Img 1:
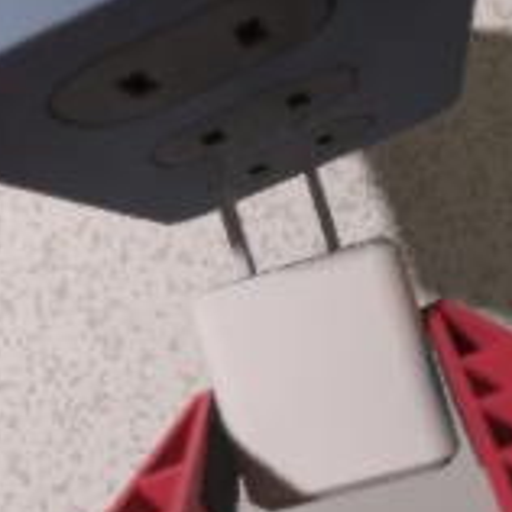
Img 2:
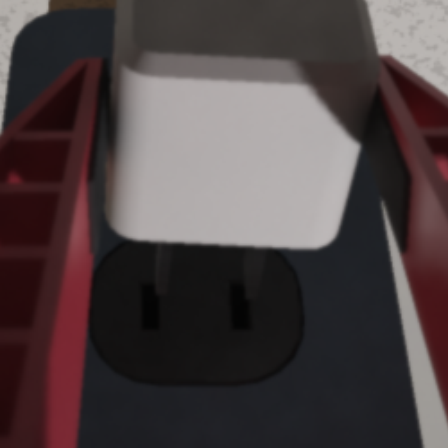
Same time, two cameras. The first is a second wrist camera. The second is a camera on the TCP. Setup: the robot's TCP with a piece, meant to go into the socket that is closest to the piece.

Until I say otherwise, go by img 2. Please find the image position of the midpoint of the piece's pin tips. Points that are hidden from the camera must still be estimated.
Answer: [205, 280]
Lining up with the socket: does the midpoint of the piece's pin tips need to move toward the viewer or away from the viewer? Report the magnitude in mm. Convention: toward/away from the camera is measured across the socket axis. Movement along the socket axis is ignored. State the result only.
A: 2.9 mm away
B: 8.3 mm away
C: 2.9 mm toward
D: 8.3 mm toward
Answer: C
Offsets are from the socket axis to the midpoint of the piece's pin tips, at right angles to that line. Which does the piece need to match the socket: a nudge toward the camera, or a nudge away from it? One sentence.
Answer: It needs a nudge toward the camera.
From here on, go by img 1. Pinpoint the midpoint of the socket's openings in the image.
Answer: [254, 119]
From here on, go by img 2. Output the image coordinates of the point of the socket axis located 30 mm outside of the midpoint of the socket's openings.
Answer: [195, 177]
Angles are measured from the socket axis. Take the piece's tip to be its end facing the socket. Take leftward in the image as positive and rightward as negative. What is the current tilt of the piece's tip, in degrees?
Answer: 5°
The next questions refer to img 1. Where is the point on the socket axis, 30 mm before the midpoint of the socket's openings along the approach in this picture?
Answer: [336, 322]
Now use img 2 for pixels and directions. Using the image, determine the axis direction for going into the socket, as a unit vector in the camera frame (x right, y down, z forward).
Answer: [0.05, 0.71, 0.70]
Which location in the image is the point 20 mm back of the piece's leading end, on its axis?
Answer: [219, 187]
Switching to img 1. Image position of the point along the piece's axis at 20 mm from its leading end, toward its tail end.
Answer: [295, 275]
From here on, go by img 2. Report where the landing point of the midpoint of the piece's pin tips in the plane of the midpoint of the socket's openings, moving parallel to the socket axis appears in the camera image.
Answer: [205, 287]
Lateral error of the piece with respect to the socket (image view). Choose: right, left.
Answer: Right
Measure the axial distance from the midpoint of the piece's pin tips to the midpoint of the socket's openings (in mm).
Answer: 1.9
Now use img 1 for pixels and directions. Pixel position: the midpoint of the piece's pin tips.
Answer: [253, 139]
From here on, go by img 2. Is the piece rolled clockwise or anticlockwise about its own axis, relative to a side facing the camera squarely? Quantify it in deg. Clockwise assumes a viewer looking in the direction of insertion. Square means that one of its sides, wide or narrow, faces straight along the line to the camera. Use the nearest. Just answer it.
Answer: 9° anticlockwise
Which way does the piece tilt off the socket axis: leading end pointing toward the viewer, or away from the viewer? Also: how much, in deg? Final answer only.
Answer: 5° toward
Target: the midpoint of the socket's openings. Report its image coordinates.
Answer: [195, 305]
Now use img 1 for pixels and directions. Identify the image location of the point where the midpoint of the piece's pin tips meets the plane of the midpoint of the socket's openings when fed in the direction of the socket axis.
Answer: [248, 127]
